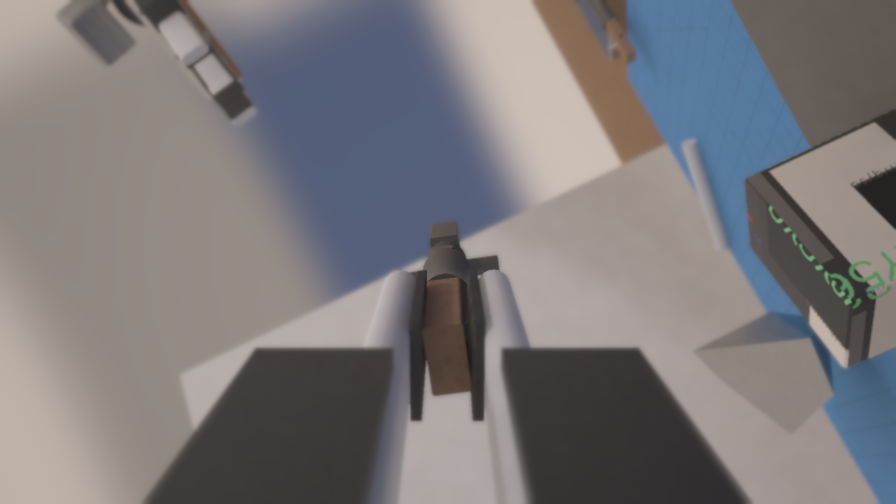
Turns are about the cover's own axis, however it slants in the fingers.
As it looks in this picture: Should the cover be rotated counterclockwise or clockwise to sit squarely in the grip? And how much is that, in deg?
clockwise, 8°

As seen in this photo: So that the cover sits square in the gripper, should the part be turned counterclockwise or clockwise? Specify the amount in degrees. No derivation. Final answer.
clockwise, 8°

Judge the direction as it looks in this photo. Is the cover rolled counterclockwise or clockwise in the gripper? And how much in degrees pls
counterclockwise, 8°

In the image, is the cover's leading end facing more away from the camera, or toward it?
away

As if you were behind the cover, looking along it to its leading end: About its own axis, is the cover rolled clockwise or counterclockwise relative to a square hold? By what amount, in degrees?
counterclockwise, 8°
